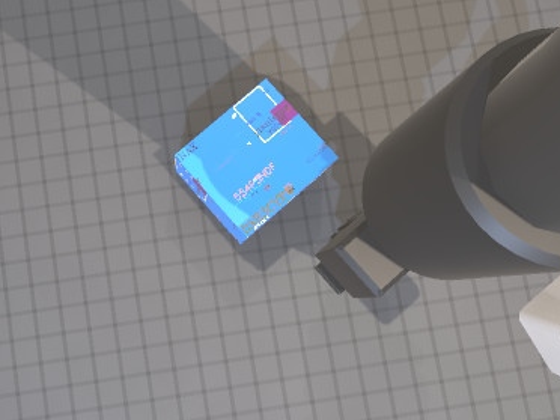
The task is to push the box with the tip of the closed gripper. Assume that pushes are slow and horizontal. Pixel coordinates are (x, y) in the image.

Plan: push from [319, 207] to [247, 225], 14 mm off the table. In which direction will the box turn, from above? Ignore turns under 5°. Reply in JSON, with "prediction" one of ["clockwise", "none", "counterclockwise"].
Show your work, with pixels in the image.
In the image, it goes mostly left.
The center of mass is at [252, 164].
The push's line passes below the center of mass.
Pushing left, below the center of mass, turns it clockwise.
Answer: {"prediction": "clockwise"}
